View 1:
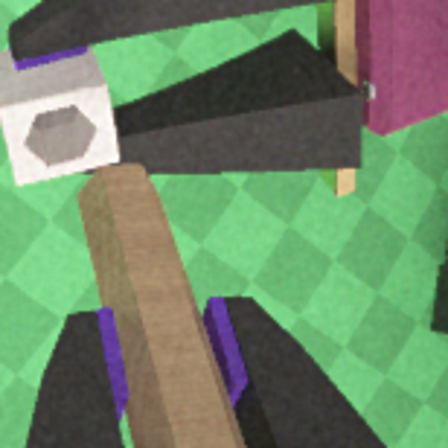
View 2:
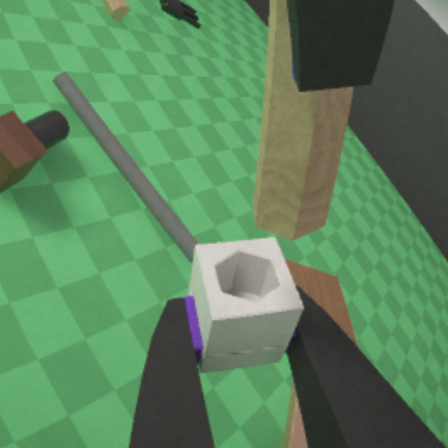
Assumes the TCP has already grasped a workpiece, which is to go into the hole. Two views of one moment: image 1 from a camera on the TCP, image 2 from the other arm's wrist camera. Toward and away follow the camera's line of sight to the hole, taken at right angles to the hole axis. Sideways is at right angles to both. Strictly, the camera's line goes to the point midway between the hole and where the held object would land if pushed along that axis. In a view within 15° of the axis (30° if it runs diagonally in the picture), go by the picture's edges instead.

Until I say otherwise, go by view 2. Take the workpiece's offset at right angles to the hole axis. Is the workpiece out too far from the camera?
No

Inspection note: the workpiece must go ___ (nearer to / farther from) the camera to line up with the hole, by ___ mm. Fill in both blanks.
Farther from, 5 mm

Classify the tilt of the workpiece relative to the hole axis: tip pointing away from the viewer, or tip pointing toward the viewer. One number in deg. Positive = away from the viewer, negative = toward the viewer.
-0.3

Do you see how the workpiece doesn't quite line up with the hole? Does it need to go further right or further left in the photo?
It needs to go further left.

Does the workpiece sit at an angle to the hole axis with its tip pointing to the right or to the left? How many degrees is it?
right, 3.1°

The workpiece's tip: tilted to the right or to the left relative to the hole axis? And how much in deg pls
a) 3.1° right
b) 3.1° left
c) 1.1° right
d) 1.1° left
a

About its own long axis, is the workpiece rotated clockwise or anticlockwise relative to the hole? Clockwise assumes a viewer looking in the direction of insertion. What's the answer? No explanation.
clockwise
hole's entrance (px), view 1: (61, 136)
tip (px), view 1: (117, 192)
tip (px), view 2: (288, 213)
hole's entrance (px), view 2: (247, 274)
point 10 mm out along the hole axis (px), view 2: (255, 243)
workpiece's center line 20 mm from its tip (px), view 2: (303, 117)
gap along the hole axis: 24 mm
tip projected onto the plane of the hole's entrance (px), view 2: (264, 296)
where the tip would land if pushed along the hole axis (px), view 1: (91, 120)

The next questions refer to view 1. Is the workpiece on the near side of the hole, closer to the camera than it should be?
Yes

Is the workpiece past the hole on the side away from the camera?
No

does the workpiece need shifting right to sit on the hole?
no

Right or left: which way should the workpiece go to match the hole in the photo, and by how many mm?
Left, 7 mm
